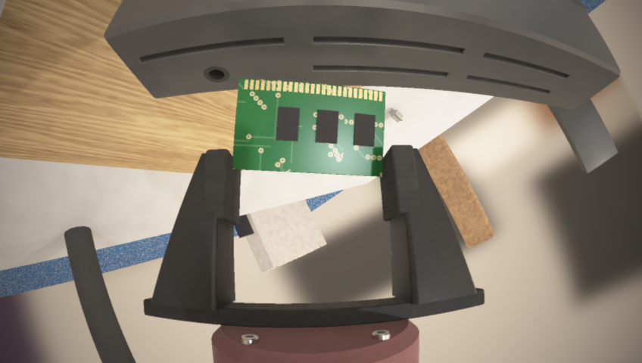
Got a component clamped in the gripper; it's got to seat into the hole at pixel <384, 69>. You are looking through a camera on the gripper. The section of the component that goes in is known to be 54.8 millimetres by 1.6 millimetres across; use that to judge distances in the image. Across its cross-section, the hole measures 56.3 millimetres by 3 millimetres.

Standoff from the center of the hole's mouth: 8 mm
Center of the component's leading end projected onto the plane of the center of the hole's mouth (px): x=313, y=66
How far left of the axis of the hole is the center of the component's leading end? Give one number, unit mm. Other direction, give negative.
+27
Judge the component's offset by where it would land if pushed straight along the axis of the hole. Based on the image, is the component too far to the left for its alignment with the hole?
Yes
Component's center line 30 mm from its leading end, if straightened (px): x=316, y=160
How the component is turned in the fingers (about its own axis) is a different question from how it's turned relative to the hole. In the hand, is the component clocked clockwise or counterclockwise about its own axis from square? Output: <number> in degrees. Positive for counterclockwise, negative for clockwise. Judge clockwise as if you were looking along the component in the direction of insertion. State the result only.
-6
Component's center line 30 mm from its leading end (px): x=309, y=165
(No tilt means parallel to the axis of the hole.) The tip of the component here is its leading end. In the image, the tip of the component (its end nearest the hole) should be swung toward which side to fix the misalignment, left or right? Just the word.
left
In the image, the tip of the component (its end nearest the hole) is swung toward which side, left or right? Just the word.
right
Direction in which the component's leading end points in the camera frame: [0.06, -1.00, -0.06]
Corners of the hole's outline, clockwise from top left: x=312, y=66, x=448, y=73, x=446, y=77, x=312, y=71
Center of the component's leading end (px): x=314, y=83
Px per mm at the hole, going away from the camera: 1.5
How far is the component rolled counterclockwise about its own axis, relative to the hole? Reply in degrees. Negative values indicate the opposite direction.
-7
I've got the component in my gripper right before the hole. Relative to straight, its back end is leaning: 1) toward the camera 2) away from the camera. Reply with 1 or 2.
2
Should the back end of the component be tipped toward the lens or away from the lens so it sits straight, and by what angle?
Toward the lens, 18°
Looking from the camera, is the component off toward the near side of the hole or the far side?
Near side
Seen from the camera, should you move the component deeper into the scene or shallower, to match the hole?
Deeper
